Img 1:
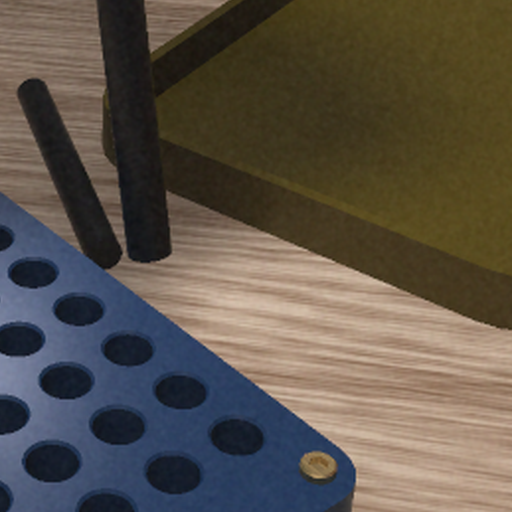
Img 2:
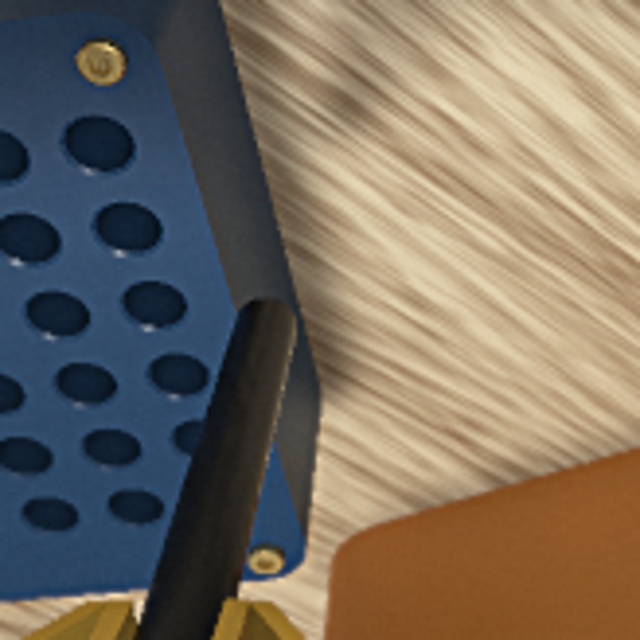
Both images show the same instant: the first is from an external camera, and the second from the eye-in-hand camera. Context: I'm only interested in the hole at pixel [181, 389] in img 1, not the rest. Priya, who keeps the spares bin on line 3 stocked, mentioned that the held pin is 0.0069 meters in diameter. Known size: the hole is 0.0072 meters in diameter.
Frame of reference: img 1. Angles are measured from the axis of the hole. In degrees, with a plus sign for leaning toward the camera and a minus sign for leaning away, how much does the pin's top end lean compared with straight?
-11.2°
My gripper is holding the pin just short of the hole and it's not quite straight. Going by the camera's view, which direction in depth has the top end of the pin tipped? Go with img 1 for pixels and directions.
Away from the camera
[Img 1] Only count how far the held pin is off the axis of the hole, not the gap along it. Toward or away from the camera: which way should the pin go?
Toward the camera
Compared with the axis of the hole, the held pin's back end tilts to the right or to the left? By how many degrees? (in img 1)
8.2° left
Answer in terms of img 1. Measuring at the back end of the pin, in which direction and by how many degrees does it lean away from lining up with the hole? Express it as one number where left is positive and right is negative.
+8.2°
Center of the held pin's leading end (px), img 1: (149, 252)
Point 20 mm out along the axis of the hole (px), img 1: (187, 277)
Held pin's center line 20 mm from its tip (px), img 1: (135, 131)
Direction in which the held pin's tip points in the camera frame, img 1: [0.14, 0.91, 0.38]
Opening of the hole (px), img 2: (201, 442)
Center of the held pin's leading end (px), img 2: (266, 325)
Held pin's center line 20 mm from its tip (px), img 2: (236, 434)
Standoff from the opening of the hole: 0.0045 m
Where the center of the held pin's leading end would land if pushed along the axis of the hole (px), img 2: (271, 297)
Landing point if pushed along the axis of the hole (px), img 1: (148, 275)
